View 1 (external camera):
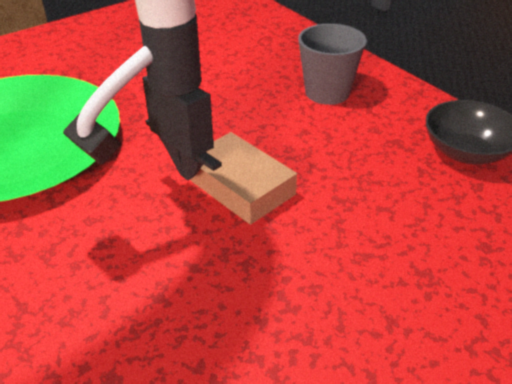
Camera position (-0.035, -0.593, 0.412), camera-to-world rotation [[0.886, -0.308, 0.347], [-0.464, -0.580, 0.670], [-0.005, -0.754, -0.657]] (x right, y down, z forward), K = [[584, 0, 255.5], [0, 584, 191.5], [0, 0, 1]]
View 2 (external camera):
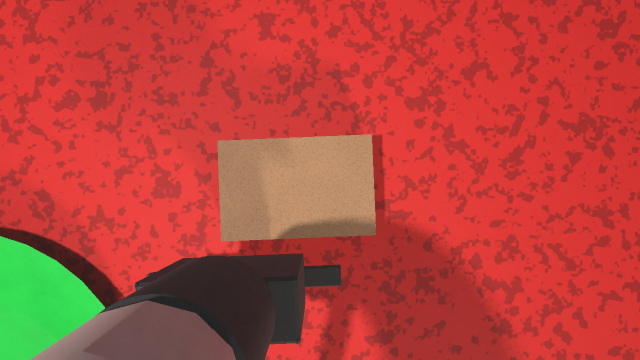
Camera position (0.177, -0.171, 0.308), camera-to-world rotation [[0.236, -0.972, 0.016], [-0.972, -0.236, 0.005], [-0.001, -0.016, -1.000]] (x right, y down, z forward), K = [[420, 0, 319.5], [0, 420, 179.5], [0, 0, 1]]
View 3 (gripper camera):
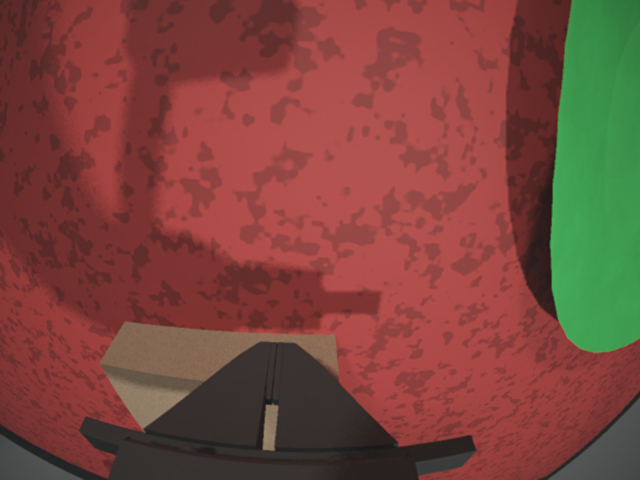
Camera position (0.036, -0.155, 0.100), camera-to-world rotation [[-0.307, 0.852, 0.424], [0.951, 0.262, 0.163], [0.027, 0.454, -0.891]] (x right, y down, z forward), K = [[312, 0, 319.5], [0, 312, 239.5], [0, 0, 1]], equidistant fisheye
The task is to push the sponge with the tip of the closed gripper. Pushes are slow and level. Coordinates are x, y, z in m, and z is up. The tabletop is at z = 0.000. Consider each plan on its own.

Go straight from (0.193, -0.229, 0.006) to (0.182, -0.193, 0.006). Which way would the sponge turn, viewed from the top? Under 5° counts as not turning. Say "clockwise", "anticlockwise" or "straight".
straight

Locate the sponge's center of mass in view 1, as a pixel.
(240, 175)

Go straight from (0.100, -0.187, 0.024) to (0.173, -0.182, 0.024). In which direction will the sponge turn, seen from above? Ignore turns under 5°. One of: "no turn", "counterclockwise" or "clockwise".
counterclockwise

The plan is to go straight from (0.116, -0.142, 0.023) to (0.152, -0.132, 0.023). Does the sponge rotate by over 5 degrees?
Yes

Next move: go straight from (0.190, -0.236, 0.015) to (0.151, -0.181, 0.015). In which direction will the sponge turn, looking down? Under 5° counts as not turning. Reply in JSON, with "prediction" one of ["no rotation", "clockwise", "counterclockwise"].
{"prediction": "clockwise"}

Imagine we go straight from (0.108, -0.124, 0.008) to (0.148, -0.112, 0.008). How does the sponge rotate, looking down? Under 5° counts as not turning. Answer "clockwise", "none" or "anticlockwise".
clockwise

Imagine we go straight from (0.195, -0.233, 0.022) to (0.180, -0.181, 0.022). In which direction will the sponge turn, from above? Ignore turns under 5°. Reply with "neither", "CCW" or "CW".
neither

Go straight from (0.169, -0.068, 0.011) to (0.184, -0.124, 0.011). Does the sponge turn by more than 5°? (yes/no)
yes

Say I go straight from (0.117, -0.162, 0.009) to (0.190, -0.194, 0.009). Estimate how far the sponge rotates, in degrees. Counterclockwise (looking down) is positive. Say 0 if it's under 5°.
25
